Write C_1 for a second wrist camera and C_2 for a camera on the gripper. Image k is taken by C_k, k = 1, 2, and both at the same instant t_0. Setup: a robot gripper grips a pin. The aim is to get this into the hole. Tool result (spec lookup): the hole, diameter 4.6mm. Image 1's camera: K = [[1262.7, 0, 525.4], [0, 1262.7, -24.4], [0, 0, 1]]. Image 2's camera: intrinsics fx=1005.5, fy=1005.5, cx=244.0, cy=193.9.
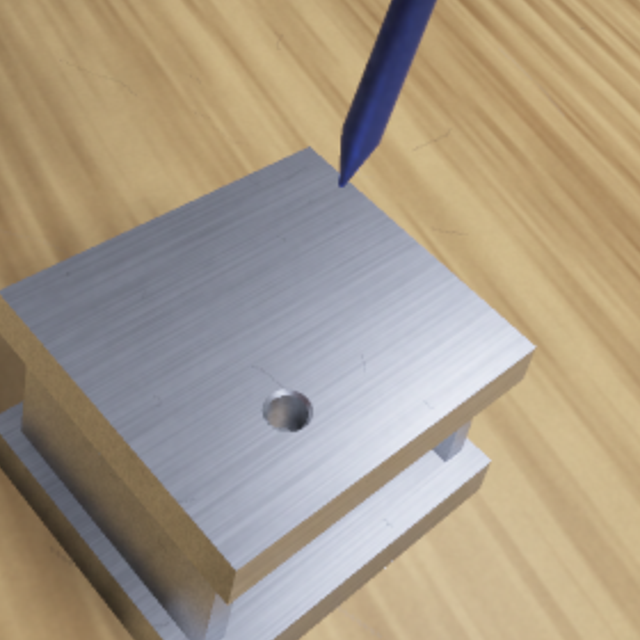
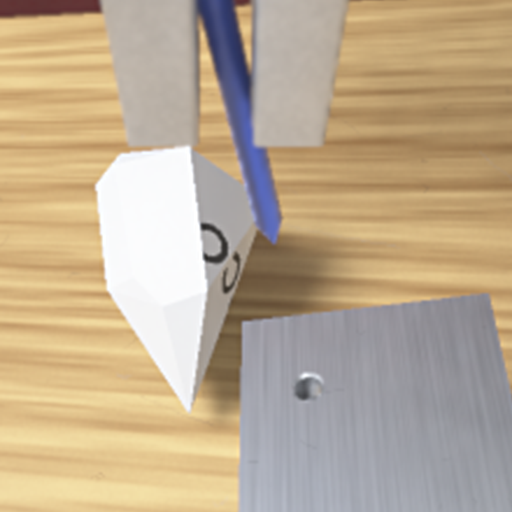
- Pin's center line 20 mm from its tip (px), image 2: (252, 154)
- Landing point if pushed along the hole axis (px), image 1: (284, 410)
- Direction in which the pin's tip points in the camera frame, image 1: [-0.37, 0.87, 0.32]
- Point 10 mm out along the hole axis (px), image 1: (303, 347)
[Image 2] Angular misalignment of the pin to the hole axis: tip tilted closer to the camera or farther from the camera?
Farther
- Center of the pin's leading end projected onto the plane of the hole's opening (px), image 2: (309, 385)
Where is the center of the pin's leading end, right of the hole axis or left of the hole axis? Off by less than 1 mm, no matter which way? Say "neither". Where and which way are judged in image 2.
neither
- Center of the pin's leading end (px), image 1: (341, 186)
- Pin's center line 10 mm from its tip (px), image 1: (376, 95)
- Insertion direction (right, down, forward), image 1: [-0.26, 0.82, 0.51]
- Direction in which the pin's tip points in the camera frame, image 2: [0.15, 0.57, 0.81]
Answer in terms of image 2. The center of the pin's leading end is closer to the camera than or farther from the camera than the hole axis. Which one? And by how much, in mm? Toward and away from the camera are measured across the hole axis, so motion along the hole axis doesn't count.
0 mm
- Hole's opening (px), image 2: (307, 386)
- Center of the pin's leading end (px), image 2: (273, 241)
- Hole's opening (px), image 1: (287, 410)
